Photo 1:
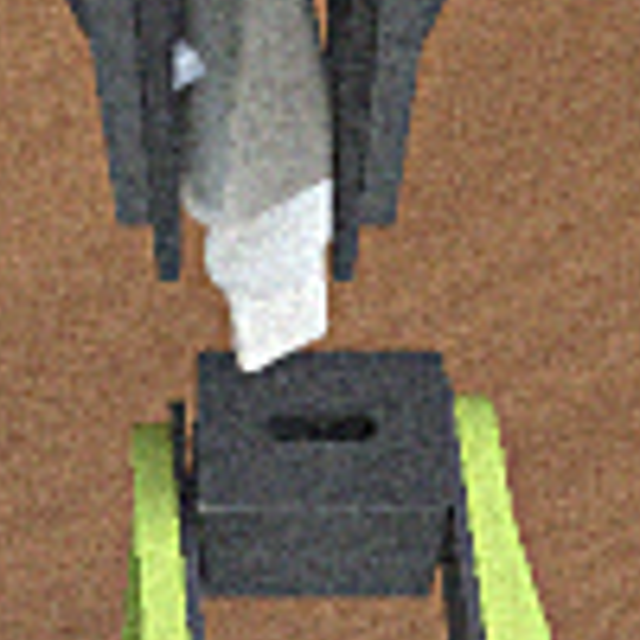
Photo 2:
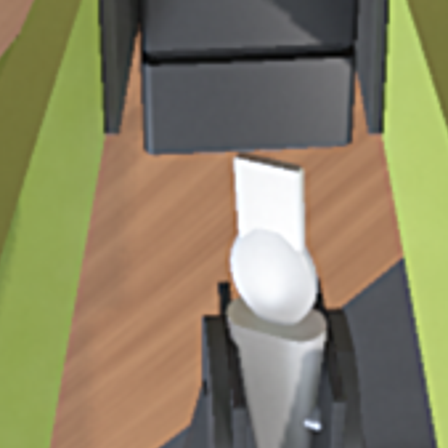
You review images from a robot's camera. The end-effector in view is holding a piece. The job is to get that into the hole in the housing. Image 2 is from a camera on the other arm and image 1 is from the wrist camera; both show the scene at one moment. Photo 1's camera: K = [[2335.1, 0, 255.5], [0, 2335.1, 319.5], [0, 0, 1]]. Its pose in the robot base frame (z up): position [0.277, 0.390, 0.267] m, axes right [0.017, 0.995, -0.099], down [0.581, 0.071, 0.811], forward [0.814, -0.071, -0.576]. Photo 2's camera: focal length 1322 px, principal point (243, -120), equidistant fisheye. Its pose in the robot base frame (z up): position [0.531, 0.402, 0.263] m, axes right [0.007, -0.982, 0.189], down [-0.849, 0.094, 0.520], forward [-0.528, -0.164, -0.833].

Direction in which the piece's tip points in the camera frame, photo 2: [-0.05, -0.89, -0.46]

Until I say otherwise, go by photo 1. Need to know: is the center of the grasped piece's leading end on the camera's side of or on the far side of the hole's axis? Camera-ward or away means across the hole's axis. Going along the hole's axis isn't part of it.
Far side

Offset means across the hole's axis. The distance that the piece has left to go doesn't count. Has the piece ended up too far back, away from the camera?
Yes
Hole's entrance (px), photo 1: (320, 427)
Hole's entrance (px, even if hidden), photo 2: (242, 115)
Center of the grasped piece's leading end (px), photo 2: (268, 162)
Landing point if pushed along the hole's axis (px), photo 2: (269, 96)

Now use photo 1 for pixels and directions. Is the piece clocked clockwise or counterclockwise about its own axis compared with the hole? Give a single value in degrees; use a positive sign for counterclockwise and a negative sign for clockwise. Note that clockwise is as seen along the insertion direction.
29
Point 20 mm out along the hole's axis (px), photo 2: (241, 265)

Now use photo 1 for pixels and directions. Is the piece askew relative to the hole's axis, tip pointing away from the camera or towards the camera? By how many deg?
Towards, 5°

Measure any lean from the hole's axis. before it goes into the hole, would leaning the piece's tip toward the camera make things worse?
yes

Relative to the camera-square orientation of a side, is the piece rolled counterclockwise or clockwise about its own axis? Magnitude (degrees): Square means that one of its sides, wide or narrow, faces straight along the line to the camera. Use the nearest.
Counterclockwise, 24°
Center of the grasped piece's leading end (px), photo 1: (283, 346)

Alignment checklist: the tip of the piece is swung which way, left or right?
right

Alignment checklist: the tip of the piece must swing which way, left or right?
left
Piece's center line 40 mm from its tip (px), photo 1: (249, 39)

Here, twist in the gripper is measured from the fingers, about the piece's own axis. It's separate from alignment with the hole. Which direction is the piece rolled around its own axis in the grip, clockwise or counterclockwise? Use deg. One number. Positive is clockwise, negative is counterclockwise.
-29
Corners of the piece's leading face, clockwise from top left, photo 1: (237, 360), (319, 318), (328, 331), (246, 373)
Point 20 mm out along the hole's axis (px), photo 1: (327, 321)
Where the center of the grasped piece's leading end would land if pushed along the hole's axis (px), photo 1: (282, 389)

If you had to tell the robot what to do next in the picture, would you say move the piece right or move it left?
I'd say move it right.

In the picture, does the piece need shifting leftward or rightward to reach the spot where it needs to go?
It needs shifting rightward.

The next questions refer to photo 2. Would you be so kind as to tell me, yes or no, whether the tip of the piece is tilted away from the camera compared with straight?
No

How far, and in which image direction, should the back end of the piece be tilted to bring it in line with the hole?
3° to the left
